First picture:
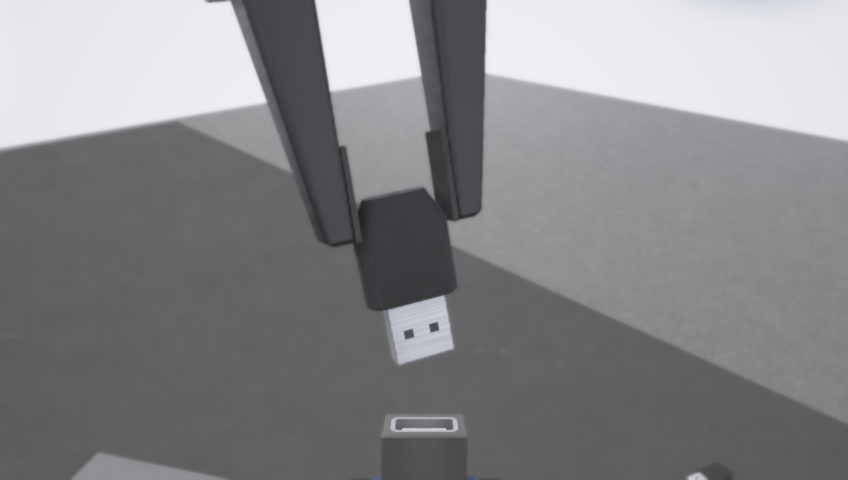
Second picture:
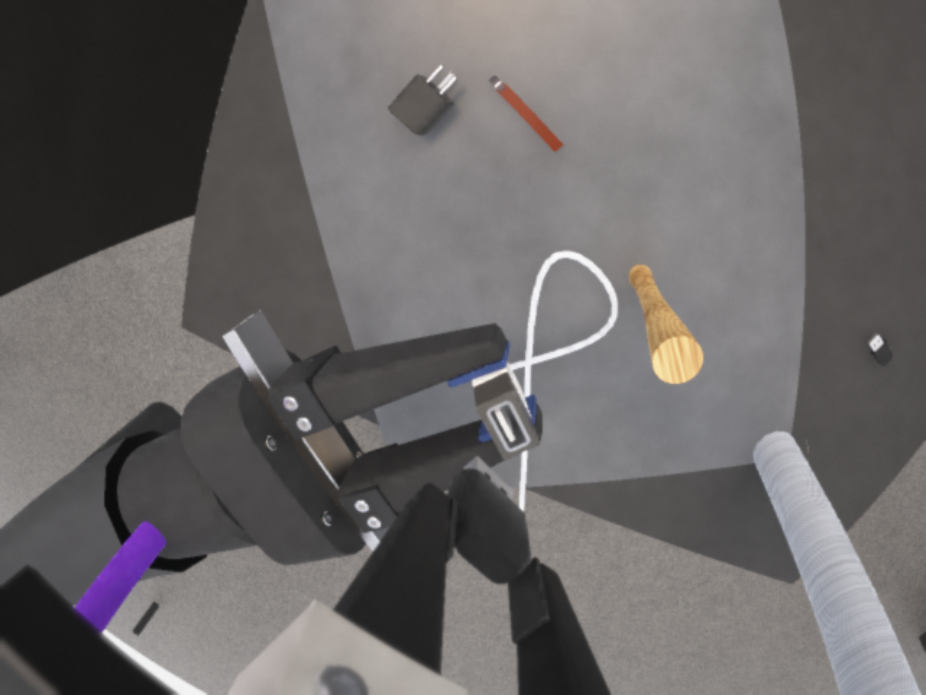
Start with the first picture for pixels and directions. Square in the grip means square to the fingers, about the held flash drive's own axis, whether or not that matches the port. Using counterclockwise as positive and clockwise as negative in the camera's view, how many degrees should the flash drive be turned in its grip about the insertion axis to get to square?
+6°
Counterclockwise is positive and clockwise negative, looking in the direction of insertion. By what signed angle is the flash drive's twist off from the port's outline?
+18°
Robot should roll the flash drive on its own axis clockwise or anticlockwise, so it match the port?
clockwise
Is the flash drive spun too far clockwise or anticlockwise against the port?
anticlockwise
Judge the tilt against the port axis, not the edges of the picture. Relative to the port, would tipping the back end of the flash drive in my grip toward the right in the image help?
Yes
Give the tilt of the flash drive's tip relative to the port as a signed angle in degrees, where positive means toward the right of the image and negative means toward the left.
+10°
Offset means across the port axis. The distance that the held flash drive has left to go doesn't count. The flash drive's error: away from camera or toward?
Toward the camera.
